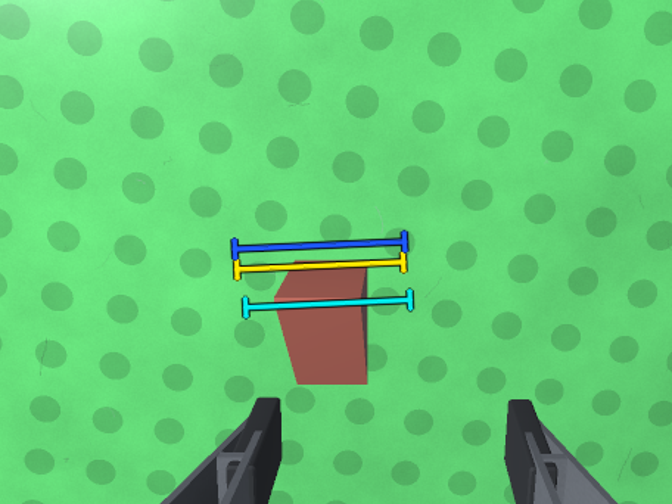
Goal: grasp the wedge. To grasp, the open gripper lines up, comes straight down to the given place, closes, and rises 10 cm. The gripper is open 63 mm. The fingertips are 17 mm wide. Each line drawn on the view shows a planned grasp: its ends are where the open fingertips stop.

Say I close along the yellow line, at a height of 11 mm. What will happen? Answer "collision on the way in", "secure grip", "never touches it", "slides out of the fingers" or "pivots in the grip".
secure grip
